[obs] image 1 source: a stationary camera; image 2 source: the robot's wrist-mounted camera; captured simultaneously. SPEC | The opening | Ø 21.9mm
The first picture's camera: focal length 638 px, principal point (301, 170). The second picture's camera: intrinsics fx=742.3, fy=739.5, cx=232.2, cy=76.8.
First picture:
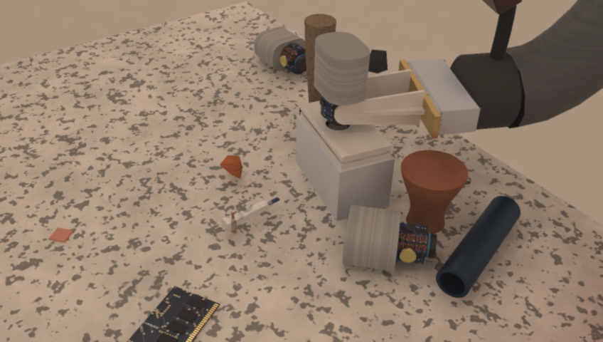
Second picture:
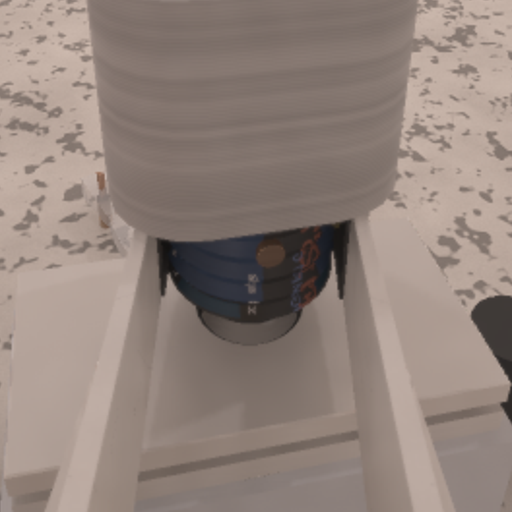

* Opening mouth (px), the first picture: (337, 123)
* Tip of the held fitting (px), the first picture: (338, 119)
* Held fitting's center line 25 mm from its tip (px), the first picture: (339, 97)
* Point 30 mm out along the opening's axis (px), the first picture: (339, 96)
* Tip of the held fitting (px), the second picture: (249, 287)
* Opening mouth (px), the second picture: (249, 301)
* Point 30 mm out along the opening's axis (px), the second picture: (249, 195)
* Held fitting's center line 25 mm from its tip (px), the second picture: (249, 198)
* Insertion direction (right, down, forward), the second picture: [0.01, 0.87, 0.50]
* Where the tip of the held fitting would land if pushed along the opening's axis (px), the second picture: (249, 301)
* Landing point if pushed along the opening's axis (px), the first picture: (337, 123)
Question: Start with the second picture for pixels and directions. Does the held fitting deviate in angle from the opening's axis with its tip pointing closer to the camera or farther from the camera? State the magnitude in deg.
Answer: 0°
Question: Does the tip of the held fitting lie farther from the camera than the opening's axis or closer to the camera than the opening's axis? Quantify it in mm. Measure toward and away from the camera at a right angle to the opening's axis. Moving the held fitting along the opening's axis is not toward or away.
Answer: 0.0 mm
